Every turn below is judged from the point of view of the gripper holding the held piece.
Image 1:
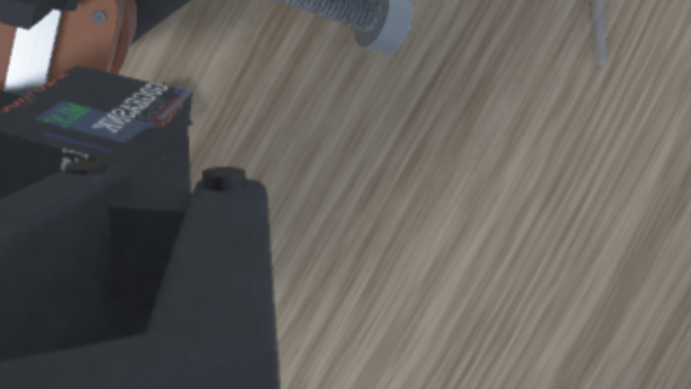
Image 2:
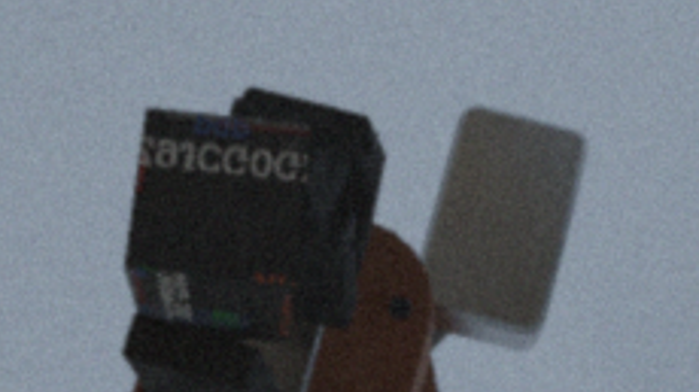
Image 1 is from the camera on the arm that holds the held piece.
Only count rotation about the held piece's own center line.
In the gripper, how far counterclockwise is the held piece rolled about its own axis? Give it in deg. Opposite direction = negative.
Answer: -11
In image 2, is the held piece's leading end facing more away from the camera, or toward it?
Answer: toward
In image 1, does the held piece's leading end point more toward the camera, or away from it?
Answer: away
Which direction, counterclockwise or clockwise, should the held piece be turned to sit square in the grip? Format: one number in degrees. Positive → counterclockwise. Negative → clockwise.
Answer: 11
